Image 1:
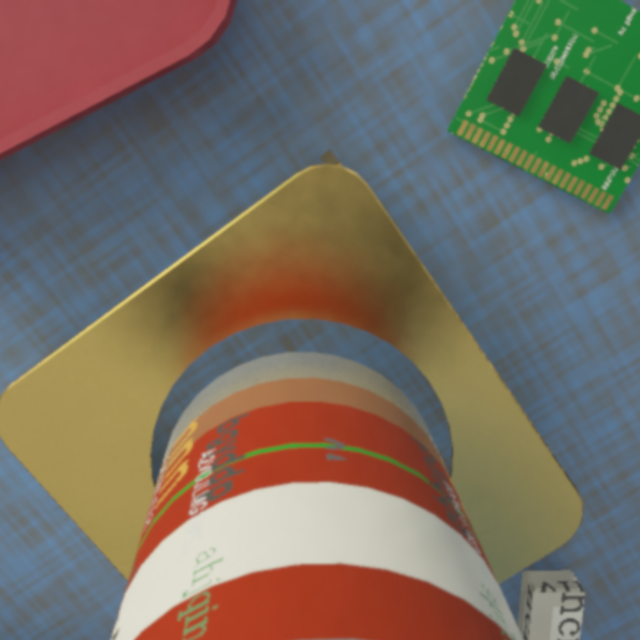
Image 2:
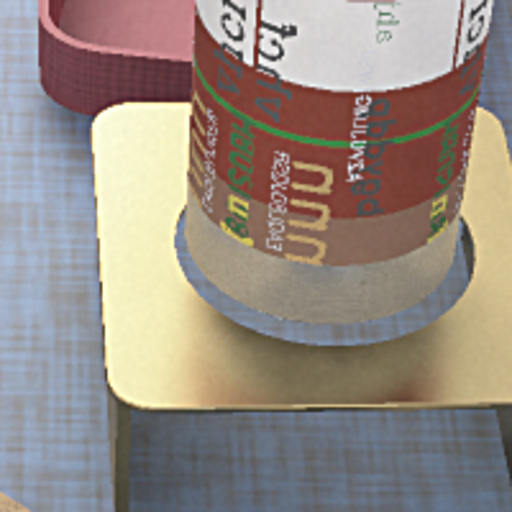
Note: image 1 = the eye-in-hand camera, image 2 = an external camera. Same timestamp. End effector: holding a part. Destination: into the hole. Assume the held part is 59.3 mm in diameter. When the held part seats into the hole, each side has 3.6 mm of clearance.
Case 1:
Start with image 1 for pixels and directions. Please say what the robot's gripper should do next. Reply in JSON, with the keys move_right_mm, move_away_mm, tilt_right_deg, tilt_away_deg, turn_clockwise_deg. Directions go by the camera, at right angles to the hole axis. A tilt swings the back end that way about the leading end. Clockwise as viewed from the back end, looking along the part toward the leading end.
{"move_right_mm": 0.5, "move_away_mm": -2.2, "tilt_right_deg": 0, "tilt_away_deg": 0, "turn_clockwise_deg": 0}
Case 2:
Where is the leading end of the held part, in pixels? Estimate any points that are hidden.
(300, 478)
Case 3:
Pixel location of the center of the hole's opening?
(301, 464)
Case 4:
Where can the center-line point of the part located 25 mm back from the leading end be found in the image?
(304, 537)
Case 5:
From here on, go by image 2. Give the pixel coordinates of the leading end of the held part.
(319, 240)
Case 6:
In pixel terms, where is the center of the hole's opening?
(325, 244)
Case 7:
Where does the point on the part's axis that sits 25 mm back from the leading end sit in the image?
(328, 148)
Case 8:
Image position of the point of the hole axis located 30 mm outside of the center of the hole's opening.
(335, 133)
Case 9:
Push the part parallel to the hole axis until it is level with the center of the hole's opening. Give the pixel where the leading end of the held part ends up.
(318, 249)
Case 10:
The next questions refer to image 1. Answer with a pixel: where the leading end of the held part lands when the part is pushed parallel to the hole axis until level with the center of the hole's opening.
(300, 473)
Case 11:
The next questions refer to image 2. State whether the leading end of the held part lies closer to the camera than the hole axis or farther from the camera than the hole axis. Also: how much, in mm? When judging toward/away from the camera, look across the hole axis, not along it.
1.8 mm closer
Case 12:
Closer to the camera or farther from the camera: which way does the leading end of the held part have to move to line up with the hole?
farther
